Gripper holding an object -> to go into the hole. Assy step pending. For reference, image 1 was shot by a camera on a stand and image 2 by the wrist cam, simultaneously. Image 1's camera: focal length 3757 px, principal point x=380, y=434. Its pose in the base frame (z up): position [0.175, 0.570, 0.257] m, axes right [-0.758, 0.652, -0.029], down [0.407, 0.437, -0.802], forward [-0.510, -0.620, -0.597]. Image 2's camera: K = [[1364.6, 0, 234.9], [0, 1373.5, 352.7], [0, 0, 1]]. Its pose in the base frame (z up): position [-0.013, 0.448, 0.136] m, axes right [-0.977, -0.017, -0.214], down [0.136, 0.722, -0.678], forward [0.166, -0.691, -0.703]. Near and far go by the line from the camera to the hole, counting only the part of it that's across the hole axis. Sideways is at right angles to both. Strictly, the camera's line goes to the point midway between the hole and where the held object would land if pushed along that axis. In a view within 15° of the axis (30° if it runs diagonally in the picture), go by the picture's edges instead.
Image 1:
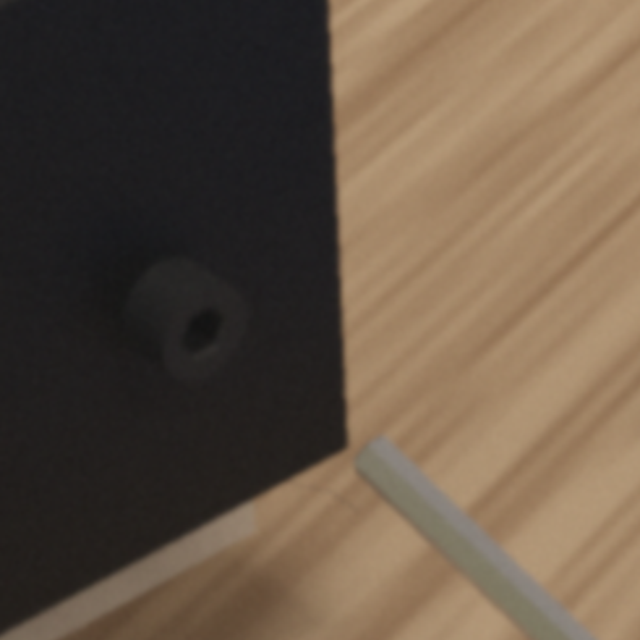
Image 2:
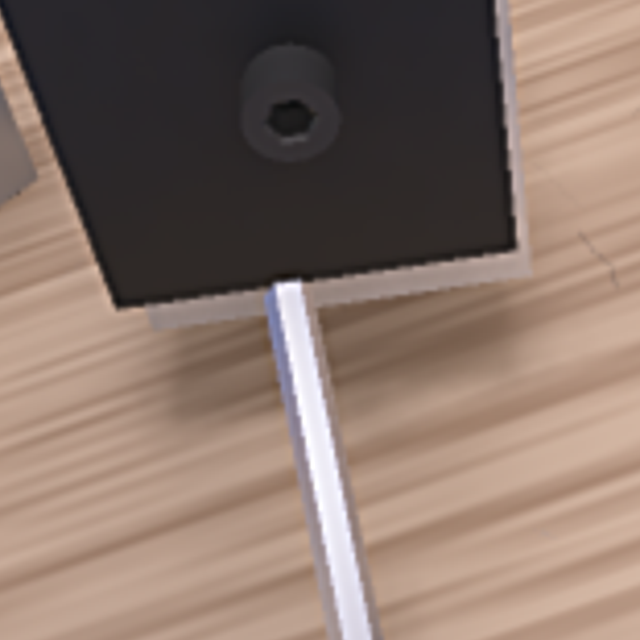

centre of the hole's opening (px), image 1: x=204, y=333
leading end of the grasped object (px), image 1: x=367, y=451
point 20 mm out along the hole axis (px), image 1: x=340, y=425
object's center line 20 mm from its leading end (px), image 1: x=521, y=600
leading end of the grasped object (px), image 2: x=287, y=290
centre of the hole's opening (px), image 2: x=290, y=121
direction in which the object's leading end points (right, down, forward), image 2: [-0.16, -0.90, 0.40]
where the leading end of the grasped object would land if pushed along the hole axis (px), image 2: x=284, y=124
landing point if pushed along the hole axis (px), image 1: x=199, y=337
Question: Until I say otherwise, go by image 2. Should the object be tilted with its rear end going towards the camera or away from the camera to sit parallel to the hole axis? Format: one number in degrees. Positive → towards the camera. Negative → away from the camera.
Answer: 20
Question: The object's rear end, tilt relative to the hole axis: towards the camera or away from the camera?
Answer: away
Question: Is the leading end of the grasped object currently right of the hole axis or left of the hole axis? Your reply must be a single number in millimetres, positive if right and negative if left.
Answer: -0.6
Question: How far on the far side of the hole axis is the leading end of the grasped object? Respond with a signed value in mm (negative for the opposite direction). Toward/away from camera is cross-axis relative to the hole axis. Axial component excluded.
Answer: 0.3
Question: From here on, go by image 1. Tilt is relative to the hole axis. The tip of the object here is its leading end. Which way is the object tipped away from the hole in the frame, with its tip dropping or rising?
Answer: rising
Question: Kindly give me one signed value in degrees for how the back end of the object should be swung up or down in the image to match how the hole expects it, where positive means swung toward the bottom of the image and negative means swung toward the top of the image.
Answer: -9°
